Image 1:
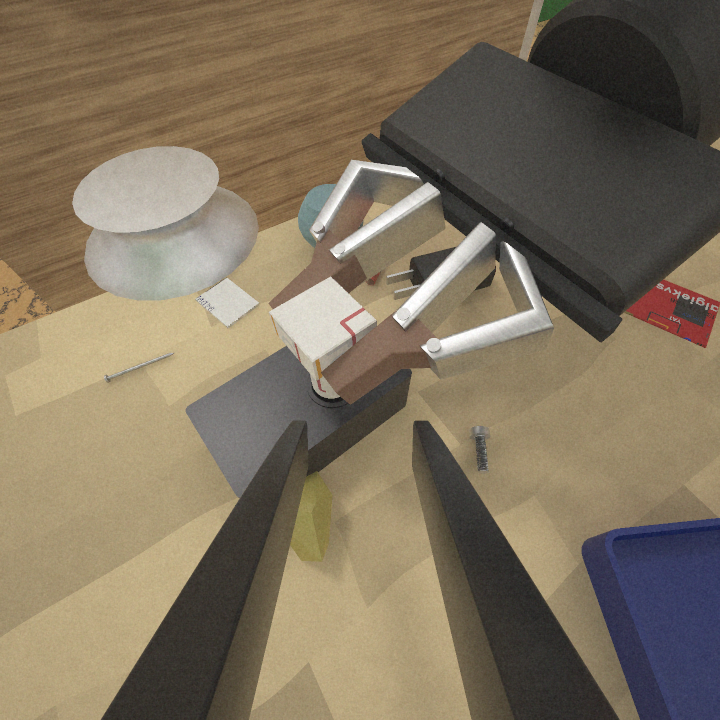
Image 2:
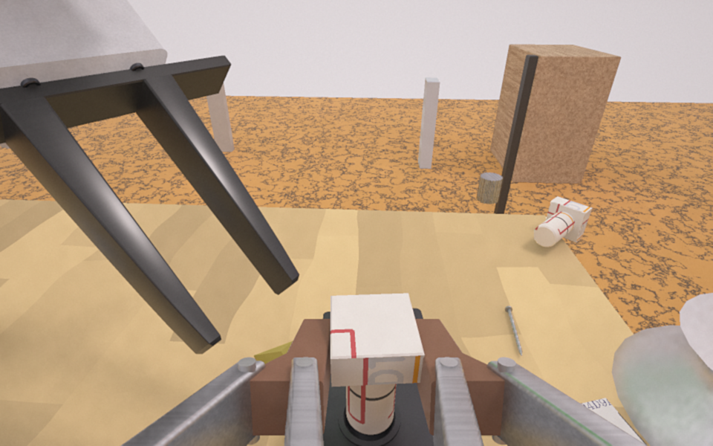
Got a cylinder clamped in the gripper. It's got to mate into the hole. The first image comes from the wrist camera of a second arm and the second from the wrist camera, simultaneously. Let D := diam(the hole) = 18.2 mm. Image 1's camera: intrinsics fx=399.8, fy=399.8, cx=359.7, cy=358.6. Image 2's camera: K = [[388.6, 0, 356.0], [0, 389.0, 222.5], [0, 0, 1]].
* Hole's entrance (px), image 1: (333, 383)
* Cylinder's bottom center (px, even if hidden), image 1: (332, 381)
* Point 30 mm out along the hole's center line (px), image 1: (327, 344)
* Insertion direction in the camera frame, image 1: [0.01, 0.54, 0.84]
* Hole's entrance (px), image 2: (369, 415)
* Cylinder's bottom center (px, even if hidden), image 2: (369, 413)
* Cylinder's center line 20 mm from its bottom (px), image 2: (371, 377)
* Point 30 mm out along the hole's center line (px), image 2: (371, 359)
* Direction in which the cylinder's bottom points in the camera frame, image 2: [-0.01, 0.87, 0.50]
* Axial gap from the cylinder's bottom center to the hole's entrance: 0.1 cm
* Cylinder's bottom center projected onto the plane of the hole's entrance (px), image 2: (369, 415)
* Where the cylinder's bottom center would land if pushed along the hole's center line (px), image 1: (332, 383)
